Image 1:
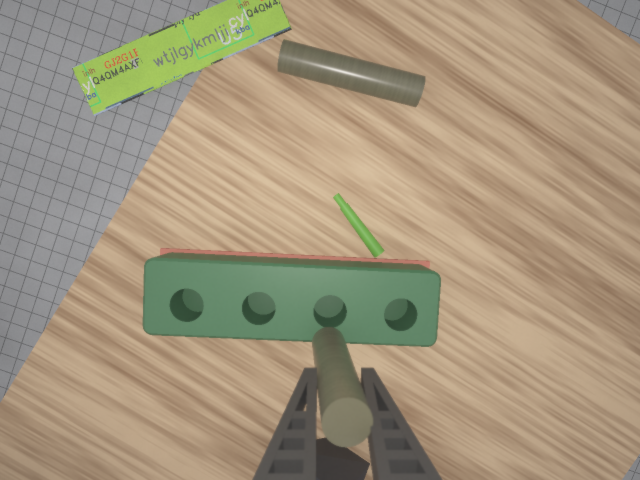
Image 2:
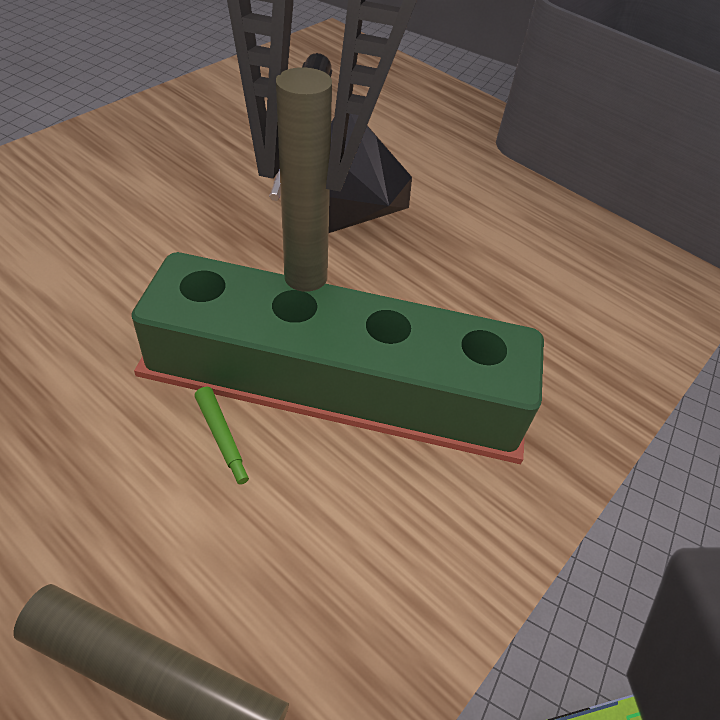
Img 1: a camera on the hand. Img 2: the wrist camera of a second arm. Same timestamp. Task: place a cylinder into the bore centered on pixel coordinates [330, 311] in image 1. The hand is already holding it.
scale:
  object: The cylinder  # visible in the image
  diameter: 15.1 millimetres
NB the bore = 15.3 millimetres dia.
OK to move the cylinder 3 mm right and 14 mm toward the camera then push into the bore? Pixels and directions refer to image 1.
Yes. It's already straight, so go ahead.
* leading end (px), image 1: (328, 342)
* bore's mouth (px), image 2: (294, 306)
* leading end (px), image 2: (306, 276)
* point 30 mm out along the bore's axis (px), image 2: (295, 236)
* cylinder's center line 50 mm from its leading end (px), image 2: (304, 147)
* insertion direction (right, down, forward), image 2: [-0.09, 0.63, 0.77]
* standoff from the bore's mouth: 0 mm
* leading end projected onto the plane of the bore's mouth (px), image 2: (305, 277)
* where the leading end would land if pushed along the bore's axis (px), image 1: (328, 342)
